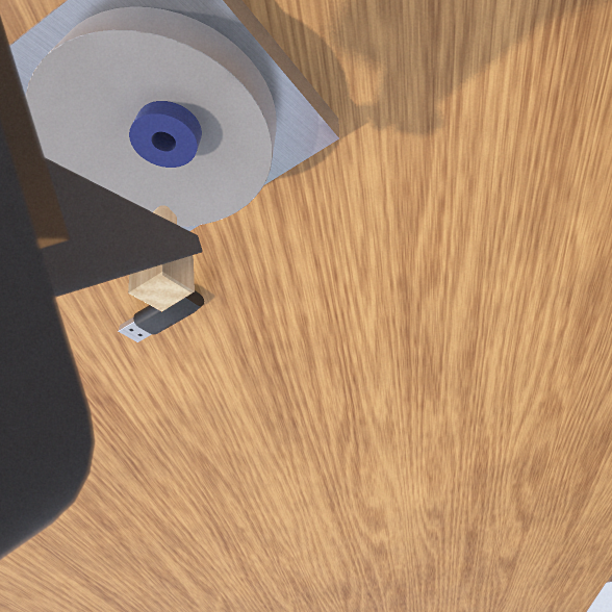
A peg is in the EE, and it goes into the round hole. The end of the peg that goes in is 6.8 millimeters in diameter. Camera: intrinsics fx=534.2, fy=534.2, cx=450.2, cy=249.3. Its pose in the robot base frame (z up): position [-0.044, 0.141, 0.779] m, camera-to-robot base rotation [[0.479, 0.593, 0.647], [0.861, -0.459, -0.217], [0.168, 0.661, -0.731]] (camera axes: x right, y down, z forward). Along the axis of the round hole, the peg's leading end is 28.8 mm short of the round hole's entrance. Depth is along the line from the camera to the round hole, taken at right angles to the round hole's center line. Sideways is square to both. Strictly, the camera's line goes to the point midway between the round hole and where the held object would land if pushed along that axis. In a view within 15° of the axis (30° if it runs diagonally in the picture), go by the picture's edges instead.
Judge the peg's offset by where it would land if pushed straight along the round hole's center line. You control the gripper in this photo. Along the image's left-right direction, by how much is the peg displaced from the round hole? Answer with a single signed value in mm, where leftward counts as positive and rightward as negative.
-6.5 mm
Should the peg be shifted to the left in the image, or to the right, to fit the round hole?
It should be shifted to the left.
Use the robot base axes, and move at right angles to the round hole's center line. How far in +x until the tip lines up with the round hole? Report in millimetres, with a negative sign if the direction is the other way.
-6.8
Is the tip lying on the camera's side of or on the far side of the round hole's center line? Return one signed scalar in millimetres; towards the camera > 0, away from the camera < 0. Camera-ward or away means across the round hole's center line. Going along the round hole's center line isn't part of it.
-2.2
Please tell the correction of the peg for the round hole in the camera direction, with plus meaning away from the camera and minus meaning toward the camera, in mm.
-2.2 mm
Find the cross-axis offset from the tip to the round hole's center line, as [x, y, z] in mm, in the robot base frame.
[-6.8, -1.0, 0.0]
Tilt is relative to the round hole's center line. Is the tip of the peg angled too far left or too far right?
Too far left
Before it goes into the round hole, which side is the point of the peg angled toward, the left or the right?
It's angled toward the left.
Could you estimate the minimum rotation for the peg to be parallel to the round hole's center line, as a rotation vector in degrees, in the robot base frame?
[7, -9, 0]
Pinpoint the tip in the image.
(163, 209)
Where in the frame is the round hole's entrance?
(163, 141)
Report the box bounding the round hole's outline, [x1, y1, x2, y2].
[151, 131, 176, 151]
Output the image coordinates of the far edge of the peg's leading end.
(161, 213)
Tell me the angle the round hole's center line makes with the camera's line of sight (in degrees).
34
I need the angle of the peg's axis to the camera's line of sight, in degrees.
39
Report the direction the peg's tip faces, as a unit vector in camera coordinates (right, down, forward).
[-0.34, -0.68, 0.65]
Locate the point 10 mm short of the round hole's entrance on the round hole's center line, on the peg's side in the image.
(156, 158)
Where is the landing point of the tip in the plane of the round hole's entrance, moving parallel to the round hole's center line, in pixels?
(183, 155)
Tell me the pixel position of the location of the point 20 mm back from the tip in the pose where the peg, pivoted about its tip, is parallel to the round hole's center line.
(145, 257)
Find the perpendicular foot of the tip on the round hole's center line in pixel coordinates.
(140, 195)
